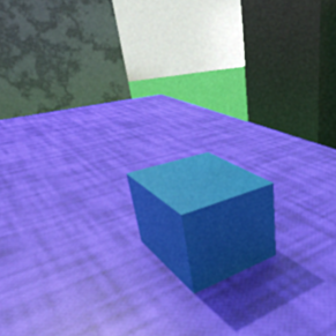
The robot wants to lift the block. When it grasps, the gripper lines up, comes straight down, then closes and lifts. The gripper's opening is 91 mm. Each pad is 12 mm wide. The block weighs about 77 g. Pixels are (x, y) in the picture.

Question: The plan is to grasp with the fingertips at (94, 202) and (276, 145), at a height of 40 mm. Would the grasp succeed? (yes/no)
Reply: no
